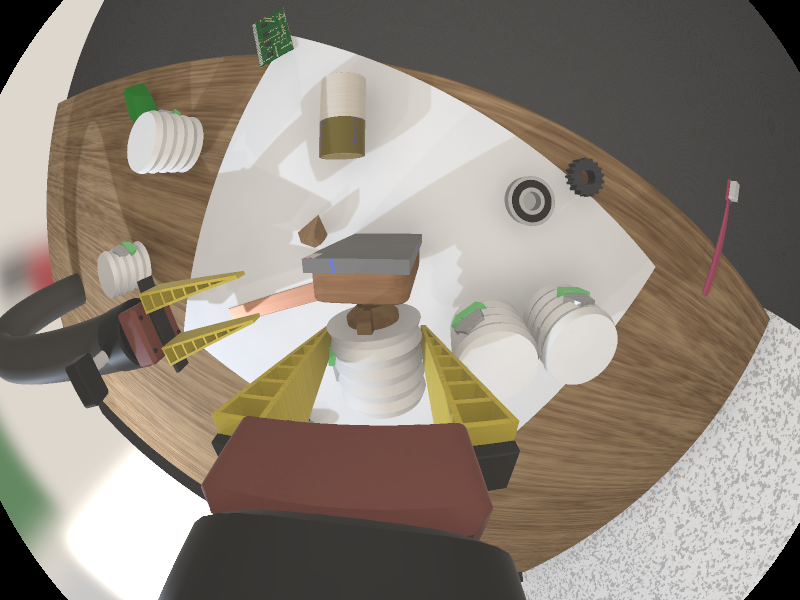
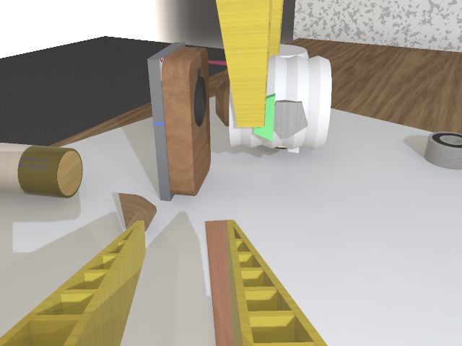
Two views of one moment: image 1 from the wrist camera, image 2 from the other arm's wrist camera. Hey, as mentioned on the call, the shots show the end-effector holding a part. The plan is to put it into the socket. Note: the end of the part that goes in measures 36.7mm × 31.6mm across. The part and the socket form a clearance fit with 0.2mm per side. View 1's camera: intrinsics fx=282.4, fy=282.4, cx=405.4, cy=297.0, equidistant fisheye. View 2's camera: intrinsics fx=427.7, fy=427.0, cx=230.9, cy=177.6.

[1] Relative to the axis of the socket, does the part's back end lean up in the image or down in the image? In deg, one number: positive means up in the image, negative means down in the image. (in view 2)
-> 1.6
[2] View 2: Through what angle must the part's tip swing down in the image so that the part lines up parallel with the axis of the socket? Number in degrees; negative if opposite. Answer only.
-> -1.6
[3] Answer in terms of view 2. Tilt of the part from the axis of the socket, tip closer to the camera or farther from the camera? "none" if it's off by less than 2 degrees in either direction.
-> Closer
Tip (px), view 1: (370, 303)
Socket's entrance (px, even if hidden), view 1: (368, 285)
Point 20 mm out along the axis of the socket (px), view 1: (370, 317)
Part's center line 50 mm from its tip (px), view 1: (381, 372)
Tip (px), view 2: (217, 101)
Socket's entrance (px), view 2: (200, 101)
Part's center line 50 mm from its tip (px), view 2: (296, 103)
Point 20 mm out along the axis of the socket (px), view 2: (231, 103)
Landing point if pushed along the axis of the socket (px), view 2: (200, 100)
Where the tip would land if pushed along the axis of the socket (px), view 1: (370, 286)
